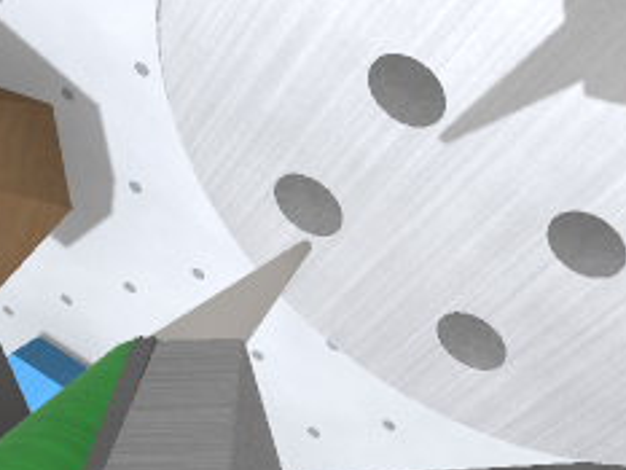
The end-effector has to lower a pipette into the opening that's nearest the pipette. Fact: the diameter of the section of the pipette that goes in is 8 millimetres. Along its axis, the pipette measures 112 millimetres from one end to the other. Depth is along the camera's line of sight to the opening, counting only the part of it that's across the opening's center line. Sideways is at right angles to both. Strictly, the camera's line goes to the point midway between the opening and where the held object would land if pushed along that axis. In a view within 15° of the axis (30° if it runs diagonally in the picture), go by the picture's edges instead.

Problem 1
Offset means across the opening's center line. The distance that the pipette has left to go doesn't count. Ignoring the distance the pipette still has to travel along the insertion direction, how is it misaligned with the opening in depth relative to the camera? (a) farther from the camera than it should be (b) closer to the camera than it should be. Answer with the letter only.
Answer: a

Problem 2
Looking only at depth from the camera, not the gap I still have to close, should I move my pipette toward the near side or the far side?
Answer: Toward the near side.

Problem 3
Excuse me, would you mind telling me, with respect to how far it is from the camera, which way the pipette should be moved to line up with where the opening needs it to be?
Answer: Nearer the camera

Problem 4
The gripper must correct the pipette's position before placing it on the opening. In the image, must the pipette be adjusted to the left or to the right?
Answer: To the left

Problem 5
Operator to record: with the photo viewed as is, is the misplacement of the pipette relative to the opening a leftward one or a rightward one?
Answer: Rightward

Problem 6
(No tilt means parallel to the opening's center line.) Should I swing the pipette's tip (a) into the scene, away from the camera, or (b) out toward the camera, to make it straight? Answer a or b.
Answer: b

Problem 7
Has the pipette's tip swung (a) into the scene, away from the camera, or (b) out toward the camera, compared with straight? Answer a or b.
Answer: a

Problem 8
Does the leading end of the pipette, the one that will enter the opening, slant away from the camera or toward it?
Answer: away
